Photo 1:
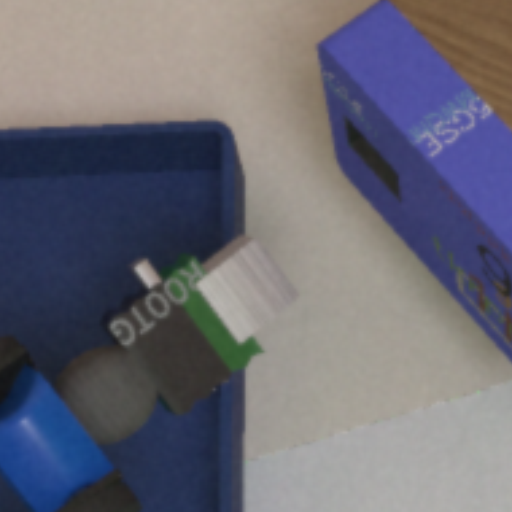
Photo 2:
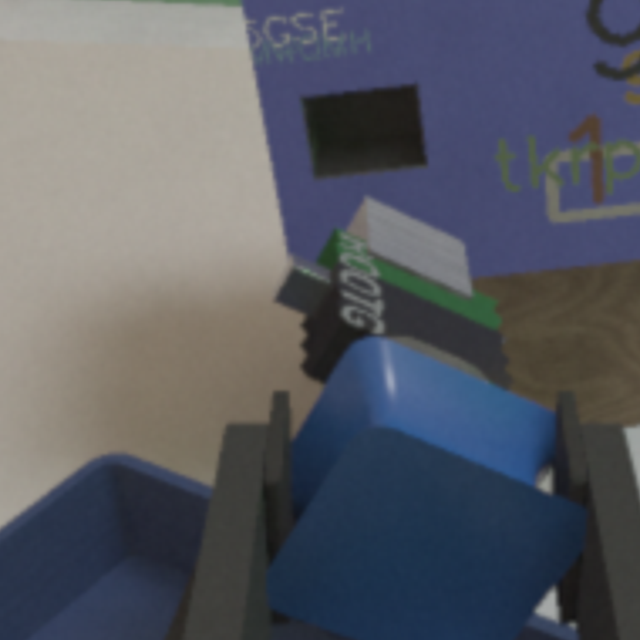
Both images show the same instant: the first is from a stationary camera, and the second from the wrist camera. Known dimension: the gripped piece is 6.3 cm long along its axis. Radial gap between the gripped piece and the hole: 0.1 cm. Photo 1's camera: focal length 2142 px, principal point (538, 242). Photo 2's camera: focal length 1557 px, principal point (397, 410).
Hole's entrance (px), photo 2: (365, 132)
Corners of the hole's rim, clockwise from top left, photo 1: (344, 114), (396, 173), (400, 201), (349, 144)
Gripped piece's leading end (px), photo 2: (395, 249)
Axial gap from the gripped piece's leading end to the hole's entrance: 2.77 cm
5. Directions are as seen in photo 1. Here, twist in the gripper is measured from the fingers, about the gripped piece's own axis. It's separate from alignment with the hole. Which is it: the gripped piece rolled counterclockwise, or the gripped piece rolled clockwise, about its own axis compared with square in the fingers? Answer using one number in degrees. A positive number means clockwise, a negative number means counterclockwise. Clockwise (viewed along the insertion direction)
+28
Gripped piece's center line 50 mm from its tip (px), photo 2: (418, 481)
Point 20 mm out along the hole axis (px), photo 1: (289, 218)
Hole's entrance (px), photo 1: (372, 158)
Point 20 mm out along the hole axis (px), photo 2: (364, 196)
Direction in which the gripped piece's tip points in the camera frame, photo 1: [0.74, -0.61, 0.29]
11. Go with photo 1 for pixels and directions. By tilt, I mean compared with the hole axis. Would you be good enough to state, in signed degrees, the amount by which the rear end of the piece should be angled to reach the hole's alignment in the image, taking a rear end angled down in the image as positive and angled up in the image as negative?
-2°
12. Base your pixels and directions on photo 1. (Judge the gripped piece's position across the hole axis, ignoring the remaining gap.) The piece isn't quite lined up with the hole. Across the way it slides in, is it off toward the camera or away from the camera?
away
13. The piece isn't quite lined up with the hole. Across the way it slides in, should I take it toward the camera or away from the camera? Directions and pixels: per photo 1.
toward
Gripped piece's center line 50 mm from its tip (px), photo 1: (59, 430)
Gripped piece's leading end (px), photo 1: (271, 264)
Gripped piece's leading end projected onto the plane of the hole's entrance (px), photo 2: (393, 156)
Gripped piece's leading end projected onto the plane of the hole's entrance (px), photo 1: (385, 181)
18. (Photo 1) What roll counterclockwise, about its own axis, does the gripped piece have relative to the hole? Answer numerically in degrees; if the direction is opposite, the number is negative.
-35
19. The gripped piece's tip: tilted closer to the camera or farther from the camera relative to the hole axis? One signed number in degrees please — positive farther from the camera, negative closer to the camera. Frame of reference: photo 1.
+1
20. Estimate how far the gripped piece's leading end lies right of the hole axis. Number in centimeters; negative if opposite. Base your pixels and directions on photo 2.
+0.41
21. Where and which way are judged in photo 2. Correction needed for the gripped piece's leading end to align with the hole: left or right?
Left
